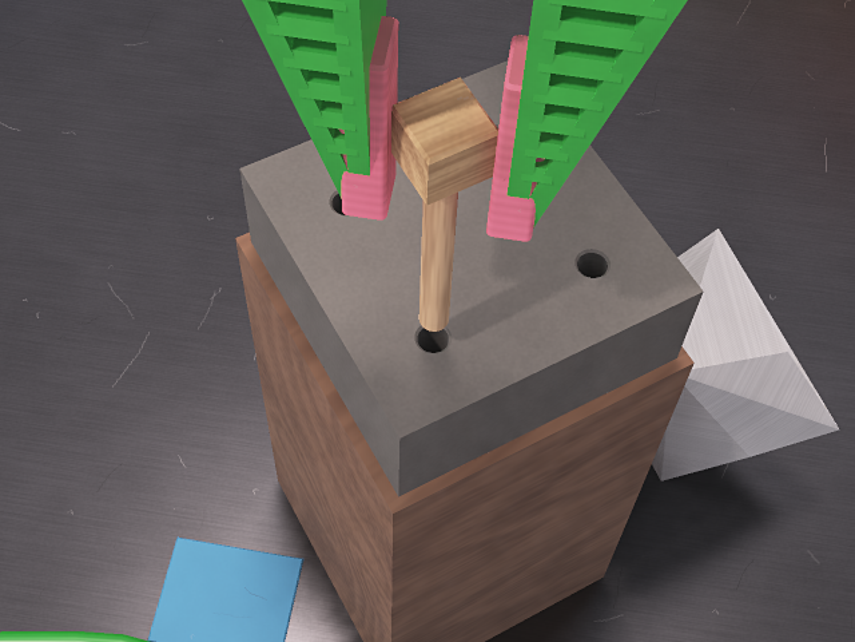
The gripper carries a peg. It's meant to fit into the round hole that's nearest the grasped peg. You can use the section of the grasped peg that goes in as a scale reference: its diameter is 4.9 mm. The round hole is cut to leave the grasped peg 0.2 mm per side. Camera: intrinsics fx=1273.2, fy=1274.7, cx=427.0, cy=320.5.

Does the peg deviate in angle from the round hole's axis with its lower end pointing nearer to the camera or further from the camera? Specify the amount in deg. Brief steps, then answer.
If it were straight, the peg would be seen about 31° from end-on
It's seen about 31° from end-on
Its top leans 31 - 31 = 0°
So: 0°
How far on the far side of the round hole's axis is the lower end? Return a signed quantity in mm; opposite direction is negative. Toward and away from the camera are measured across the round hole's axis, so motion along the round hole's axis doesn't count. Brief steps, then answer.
Lower end at (434, 318), round hole at (433, 337)
Gap along the axis ≈ 7.7 mm
Pushed straight in, it lands at (432, 342)
Its miss has a component of 4.3 px nearer to the camera
Scale that way ≈ 5.08 px/mm
Offset = 4.3 / 5.08 = 0.8 mm
So: -0.8
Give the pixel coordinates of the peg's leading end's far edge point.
(434, 305)
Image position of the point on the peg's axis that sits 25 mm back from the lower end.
(438, 232)
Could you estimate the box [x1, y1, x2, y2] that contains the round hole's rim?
[417, 324, 449, 351]
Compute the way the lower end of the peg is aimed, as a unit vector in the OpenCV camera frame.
[-0.02, 0.51, 0.86]
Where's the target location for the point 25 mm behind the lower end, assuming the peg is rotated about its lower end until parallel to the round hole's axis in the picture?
(439, 230)
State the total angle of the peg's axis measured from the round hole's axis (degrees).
1°
